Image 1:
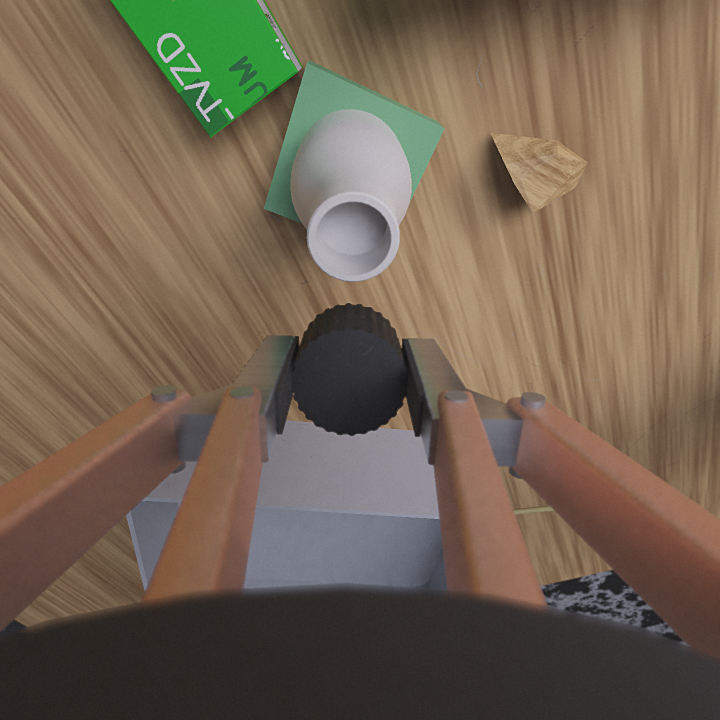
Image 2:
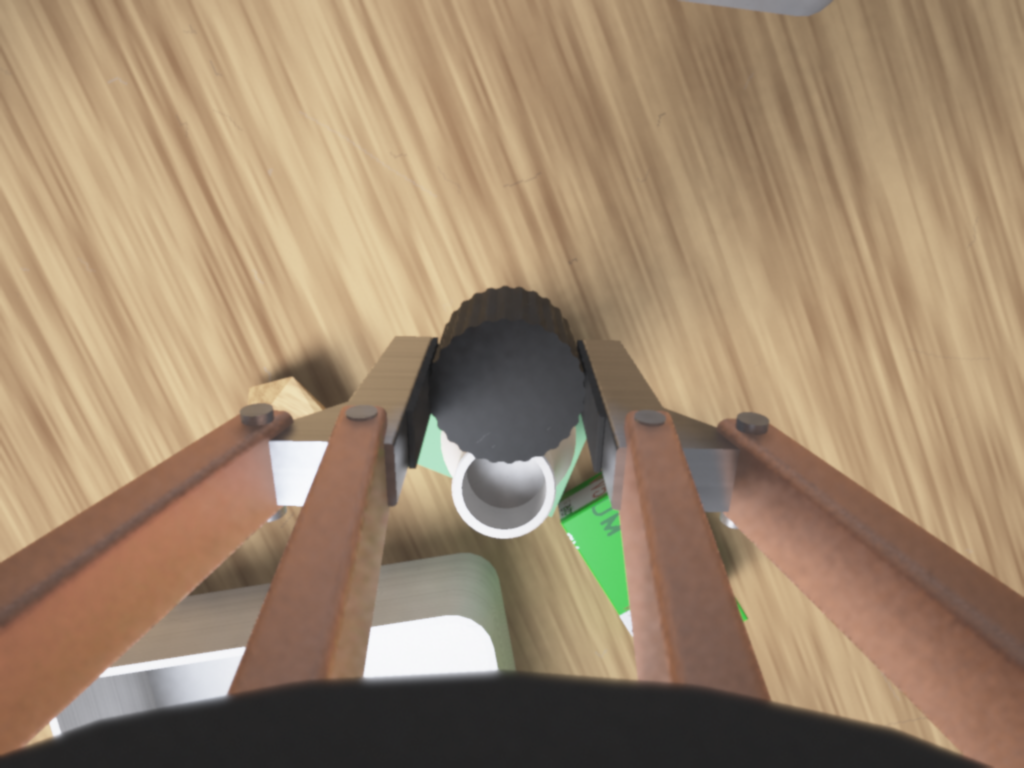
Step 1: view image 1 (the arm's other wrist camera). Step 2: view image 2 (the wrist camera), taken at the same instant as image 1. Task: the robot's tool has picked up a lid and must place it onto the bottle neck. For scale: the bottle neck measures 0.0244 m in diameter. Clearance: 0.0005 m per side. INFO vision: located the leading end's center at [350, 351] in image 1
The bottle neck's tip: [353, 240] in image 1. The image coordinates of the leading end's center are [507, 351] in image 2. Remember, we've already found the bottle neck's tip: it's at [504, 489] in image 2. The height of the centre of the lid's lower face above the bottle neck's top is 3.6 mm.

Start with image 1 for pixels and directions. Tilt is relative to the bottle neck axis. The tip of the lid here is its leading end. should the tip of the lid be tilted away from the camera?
no

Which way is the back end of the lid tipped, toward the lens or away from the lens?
Toward the lens

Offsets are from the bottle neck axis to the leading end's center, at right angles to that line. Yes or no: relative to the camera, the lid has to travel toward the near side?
Yes

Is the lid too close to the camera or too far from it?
Too far

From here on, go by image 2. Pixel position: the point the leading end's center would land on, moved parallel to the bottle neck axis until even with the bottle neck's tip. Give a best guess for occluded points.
[508, 349]

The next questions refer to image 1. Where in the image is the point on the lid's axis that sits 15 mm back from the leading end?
[350, 371]

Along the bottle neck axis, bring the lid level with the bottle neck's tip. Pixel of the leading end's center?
[350, 344]

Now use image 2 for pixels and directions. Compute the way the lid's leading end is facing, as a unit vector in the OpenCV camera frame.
[-0.01, -0.38, 0.93]

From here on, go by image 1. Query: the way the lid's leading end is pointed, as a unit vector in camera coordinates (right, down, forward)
[-0.01, -0.38, 0.93]

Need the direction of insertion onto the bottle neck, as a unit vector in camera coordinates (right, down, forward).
[-0.02, -0.59, 0.81]

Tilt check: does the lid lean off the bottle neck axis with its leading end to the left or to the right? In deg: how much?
0.6° right

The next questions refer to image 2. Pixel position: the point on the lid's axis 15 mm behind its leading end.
[507, 376]

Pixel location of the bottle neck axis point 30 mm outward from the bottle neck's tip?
[499, 541]
